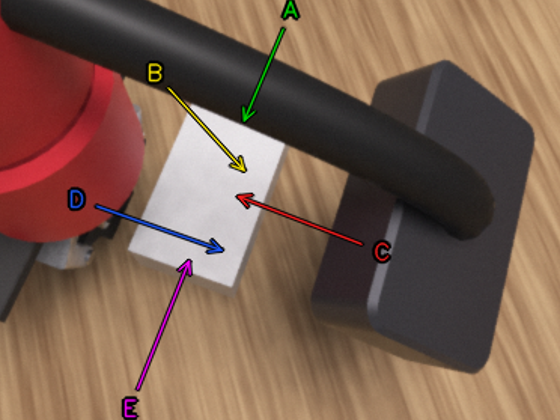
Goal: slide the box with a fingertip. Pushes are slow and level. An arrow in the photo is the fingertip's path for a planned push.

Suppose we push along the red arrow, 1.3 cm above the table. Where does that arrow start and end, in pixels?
From (361, 244) to (238, 196)

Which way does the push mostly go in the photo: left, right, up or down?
left

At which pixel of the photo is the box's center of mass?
(217, 190)

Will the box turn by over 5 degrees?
No
